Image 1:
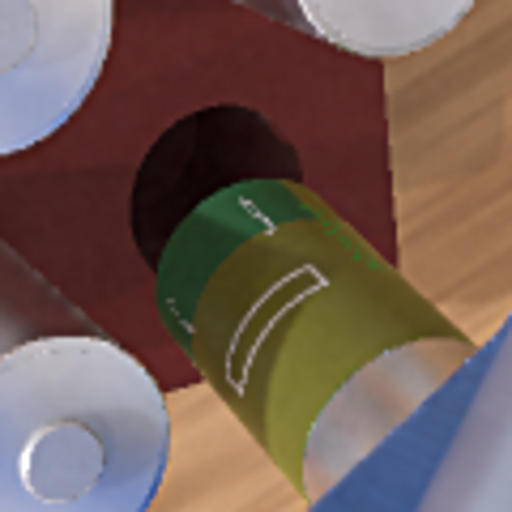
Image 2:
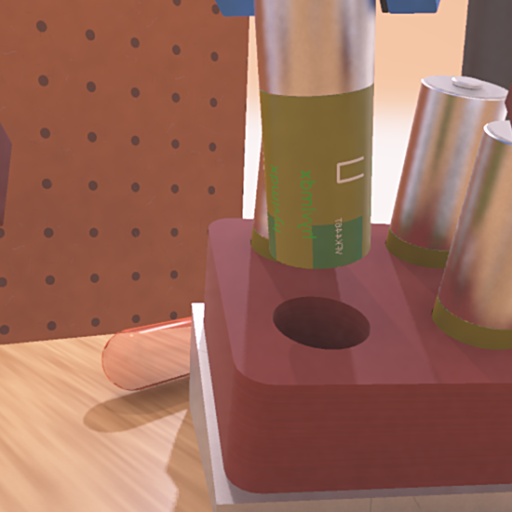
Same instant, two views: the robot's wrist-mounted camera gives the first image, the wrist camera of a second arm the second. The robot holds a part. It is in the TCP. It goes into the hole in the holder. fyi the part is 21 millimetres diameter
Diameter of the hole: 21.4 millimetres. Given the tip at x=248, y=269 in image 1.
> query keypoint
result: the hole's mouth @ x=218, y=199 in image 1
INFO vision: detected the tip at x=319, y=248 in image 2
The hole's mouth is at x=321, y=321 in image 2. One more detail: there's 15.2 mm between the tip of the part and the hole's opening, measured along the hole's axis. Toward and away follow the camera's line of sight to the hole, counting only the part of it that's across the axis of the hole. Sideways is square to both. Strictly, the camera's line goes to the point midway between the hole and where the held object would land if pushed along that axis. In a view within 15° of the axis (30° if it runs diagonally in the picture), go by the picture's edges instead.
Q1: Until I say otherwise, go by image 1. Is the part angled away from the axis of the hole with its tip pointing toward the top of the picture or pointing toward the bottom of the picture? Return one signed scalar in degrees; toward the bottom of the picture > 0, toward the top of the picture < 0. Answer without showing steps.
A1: -9
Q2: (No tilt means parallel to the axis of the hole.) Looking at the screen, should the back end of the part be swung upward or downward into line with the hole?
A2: upward
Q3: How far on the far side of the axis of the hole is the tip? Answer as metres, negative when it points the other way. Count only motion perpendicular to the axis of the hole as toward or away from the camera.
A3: -0.0020
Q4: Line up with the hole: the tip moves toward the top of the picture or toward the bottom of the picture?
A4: up
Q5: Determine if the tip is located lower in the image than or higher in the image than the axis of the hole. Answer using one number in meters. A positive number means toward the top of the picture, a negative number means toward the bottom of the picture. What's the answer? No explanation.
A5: -0.0044
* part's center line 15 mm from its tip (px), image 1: x=315, y=343
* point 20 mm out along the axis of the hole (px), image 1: x=307, y=256
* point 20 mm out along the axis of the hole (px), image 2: x=336, y=236
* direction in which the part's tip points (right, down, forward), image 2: [0.06, 0.84, 0.54]
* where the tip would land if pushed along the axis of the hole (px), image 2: x=309, y=310
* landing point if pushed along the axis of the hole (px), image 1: x=183, y=225
